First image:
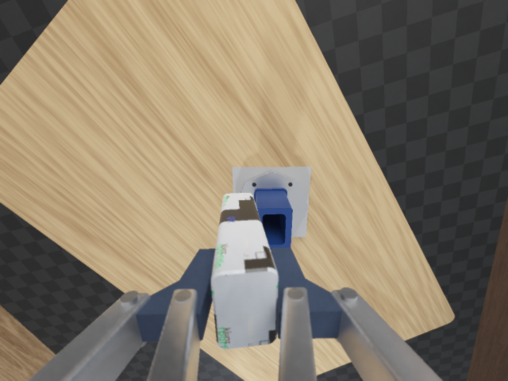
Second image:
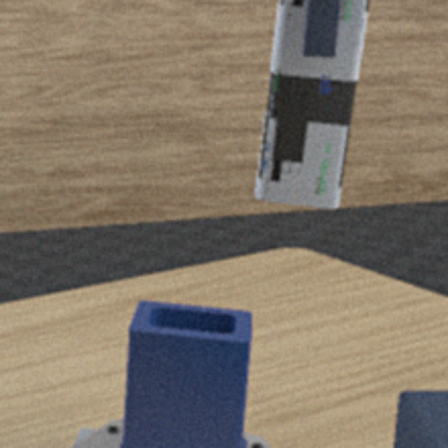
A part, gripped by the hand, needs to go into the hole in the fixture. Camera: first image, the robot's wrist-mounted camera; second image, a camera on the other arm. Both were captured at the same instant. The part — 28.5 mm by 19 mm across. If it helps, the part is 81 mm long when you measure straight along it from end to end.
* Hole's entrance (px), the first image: (273, 229)
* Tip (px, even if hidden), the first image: (238, 214)
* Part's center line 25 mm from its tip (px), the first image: (240, 230)
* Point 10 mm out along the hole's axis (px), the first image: (274, 235)
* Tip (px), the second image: (296, 197)
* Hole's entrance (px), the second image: (192, 320)
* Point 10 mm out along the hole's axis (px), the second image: (194, 292)
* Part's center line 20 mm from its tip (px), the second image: (303, 143)
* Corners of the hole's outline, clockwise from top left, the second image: (152, 306), (236, 314), (235, 335), (146, 325)
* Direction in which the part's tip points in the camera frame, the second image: [-0.06, 0.95, 0.32]
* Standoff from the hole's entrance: 40 mm
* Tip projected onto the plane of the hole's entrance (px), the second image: (286, 304)
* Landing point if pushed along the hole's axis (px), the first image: (242, 194)
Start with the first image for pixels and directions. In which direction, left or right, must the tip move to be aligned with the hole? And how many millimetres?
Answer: 26 mm right
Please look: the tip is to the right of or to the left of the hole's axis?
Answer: Left
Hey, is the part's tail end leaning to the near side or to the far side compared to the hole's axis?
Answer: Near side
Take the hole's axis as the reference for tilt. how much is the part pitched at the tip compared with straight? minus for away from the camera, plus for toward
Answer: -2°
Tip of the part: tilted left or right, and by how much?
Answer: Left by 6°
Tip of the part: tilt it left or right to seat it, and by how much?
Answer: Right by 6°
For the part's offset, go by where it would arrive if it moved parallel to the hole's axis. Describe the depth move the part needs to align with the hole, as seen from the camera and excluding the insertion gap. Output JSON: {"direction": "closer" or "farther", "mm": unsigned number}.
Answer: {"direction": "farther", "mm": 33}
